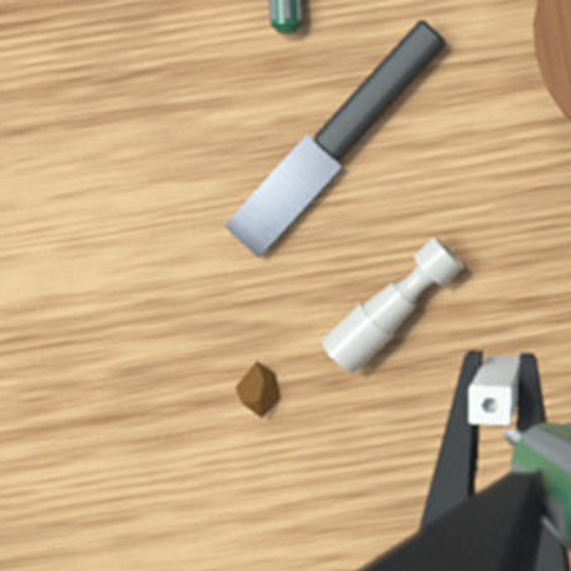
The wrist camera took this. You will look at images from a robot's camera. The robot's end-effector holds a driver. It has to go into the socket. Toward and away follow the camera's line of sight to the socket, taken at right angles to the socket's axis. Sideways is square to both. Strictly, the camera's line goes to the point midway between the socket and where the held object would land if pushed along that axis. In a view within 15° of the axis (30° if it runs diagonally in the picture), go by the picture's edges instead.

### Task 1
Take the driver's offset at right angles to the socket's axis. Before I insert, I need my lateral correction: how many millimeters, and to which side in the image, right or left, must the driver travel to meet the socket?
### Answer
7.5 mm, left
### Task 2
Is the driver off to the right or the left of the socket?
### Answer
It's off to the right.
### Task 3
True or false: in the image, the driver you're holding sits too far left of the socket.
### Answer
False
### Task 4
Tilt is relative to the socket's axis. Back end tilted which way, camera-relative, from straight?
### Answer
Toward the camera.
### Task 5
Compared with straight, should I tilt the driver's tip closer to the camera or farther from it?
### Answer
Closer to the camera.
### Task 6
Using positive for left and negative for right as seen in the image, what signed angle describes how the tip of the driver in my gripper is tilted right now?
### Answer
6°
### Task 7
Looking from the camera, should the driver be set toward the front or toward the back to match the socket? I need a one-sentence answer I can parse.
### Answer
It should be set toward the front.
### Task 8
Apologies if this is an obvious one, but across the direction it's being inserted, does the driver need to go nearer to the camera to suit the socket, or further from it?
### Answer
nearer
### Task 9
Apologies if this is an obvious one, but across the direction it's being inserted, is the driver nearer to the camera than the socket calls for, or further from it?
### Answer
further
